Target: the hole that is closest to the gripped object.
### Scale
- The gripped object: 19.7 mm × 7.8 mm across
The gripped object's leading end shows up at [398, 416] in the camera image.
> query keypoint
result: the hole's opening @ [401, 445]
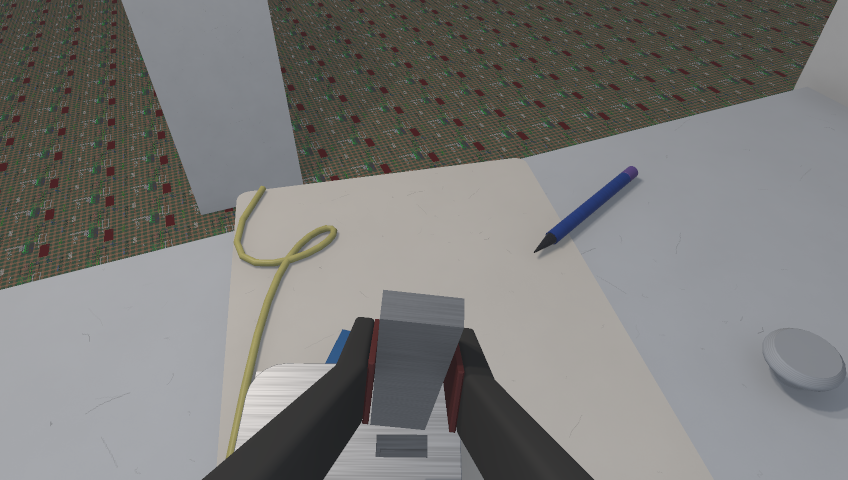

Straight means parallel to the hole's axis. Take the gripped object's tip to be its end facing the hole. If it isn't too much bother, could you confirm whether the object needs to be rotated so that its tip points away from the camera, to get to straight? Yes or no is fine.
No
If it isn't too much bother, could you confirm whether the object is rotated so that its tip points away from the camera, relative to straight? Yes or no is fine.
Yes
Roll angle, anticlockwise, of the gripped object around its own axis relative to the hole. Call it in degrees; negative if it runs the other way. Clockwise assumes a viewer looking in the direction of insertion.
-3
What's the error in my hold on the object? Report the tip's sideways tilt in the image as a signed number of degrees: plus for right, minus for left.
-6°
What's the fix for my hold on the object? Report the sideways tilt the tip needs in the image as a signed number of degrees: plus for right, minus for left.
6°
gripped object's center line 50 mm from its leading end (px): [410, 363]
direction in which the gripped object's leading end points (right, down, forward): [-0.09, 0.56, 0.82]
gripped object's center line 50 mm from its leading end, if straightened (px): [390, 355]
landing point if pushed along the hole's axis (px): [402, 446]
